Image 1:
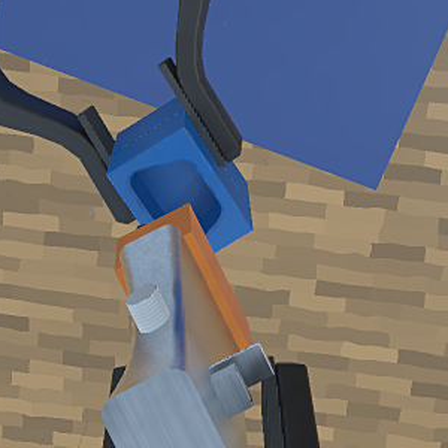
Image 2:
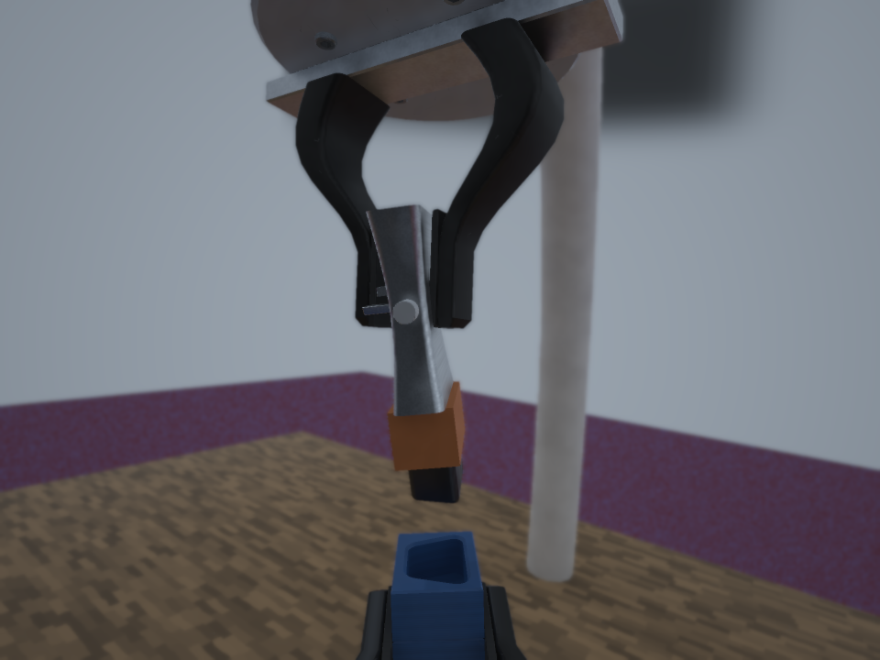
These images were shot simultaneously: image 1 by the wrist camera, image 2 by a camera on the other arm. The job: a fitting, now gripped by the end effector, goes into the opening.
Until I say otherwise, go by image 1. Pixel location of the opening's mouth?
(179, 203)
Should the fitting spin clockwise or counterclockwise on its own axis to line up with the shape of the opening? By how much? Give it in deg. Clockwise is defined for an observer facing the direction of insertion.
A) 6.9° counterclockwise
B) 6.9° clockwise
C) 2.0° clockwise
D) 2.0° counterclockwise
A
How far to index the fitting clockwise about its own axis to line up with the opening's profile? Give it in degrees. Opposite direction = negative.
-6.9
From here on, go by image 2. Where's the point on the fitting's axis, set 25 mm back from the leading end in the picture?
(425, 386)
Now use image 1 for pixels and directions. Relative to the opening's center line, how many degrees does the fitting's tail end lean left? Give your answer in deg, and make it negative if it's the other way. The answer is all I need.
-2.6
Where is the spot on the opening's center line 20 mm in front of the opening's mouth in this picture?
(177, 252)
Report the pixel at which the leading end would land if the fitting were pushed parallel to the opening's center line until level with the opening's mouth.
(183, 217)
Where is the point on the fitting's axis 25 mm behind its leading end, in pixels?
(185, 322)
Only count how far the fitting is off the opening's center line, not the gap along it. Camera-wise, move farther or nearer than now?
Nearer
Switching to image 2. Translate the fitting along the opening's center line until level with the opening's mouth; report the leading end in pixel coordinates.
(440, 551)
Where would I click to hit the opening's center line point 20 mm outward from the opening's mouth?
(433, 475)
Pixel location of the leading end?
(438, 487)
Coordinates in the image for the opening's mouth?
(436, 557)
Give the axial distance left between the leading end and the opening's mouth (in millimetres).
16.0
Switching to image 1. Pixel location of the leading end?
(181, 256)
